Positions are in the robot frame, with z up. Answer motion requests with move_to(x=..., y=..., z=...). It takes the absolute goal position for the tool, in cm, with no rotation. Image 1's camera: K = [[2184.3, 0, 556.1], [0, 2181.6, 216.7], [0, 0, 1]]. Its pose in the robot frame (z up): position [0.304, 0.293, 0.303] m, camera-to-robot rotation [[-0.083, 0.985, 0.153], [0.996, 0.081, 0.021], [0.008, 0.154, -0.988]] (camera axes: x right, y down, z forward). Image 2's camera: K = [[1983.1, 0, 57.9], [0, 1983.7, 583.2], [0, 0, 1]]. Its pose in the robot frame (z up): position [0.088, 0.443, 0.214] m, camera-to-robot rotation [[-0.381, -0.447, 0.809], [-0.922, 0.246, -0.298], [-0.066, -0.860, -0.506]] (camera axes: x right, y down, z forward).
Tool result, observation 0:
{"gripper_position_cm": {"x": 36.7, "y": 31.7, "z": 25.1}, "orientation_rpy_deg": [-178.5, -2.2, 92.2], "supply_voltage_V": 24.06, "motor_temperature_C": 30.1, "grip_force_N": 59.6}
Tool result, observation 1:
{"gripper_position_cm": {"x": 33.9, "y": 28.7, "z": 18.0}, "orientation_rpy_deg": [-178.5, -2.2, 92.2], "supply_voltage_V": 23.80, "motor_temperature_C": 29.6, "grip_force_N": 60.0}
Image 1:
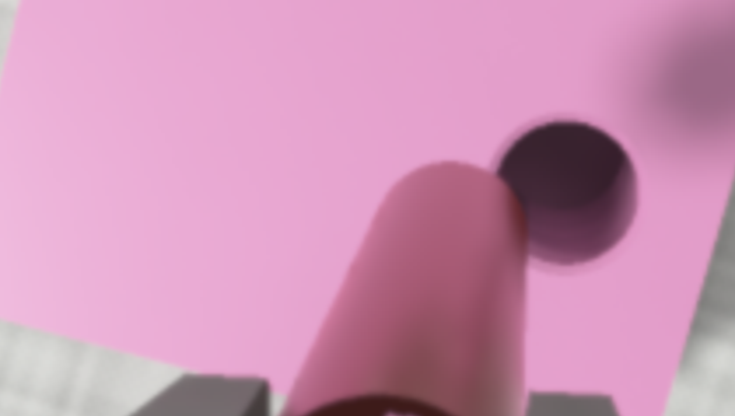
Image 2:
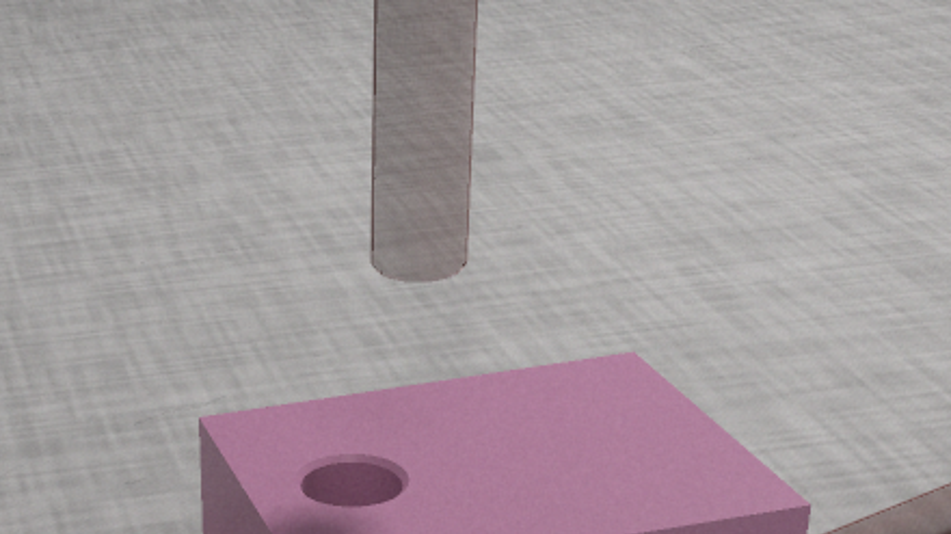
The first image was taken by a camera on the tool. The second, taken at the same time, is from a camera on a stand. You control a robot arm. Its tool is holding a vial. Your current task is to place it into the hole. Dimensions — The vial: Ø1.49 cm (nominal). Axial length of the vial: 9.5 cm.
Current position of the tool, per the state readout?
{"x": 33.9, "y": 28.7, "z": 18.0}
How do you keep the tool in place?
move_to(x=33.9, y=28.7, z=18.0)
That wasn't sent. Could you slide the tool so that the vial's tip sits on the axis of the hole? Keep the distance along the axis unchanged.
move_to(x=33.9, y=29.9, z=18.0)
